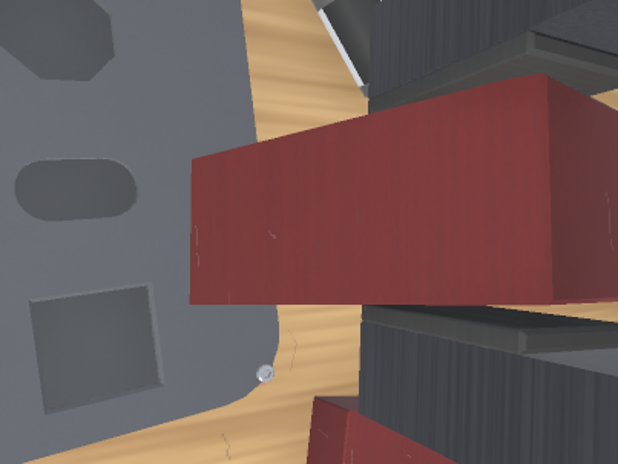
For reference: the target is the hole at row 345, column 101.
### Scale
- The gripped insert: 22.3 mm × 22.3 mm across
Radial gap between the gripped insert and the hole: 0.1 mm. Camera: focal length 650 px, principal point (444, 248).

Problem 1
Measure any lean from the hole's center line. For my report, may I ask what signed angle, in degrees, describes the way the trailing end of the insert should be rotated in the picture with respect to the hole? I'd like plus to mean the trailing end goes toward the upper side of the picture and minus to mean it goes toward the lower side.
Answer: -3.2°
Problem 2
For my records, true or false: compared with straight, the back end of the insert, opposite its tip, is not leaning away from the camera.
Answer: False
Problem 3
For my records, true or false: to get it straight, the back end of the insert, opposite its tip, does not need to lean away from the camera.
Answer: True
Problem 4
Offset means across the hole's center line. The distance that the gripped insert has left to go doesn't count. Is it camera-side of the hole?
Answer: No.
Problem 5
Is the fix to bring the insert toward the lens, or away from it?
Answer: Toward the lens, 7.0 mm.
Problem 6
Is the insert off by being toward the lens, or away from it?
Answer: Away from the lens, 7.0 mm.
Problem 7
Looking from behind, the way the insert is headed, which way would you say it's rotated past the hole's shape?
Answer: Clockwise.
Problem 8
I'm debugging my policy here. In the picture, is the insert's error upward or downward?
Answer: Upward
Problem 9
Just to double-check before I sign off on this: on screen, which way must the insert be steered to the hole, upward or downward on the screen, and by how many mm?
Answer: Downward, 23.1 mm
